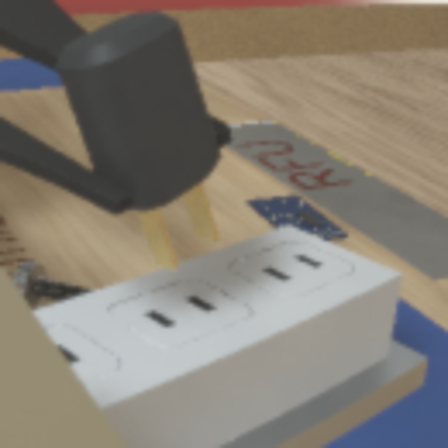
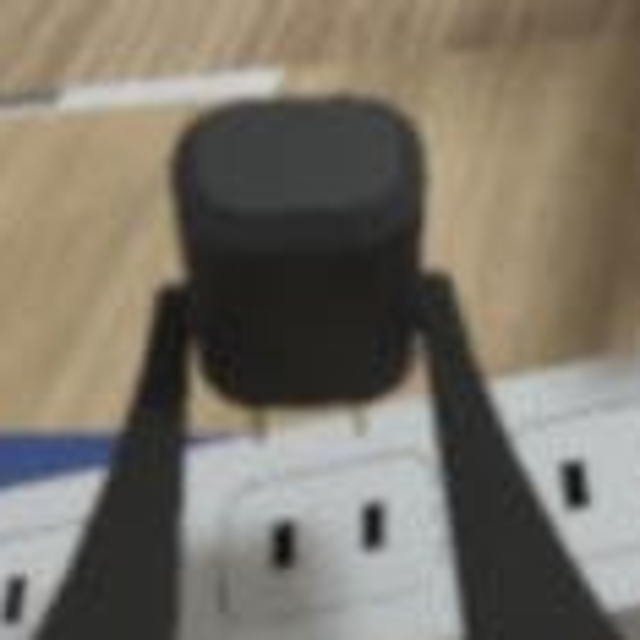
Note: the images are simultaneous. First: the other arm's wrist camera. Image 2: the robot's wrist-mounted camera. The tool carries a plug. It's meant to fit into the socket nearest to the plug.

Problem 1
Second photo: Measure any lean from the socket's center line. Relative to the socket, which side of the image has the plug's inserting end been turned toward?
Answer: Left
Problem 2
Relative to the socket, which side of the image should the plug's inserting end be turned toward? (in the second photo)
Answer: Right
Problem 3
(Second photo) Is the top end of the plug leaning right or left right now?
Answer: Right
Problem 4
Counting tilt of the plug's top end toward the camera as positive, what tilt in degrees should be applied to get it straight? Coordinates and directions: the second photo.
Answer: -17°
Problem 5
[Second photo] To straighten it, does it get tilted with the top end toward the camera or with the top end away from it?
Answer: Top away
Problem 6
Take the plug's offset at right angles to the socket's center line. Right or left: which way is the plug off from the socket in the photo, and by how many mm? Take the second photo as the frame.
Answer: Right, 4.6 mm
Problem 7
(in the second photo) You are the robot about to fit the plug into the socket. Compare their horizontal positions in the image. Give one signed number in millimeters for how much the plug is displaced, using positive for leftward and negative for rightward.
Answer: -4.6 mm
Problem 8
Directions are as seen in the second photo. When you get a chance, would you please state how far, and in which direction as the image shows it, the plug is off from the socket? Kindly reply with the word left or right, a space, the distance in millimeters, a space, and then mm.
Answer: right 4.6 mm
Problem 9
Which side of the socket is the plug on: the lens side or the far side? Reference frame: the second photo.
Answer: the far side
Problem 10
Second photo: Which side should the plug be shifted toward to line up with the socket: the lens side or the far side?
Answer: the lens side
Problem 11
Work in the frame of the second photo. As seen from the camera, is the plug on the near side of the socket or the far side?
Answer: far
